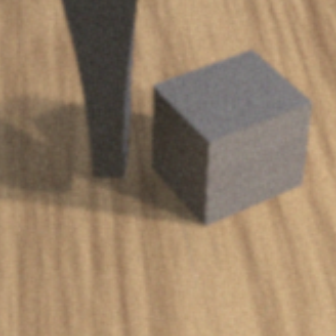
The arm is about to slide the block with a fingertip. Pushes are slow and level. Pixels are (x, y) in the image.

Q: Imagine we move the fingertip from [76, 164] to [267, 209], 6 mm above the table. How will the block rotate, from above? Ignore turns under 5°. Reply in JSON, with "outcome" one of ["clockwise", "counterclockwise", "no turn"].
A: {"outcome": "counterclockwise"}
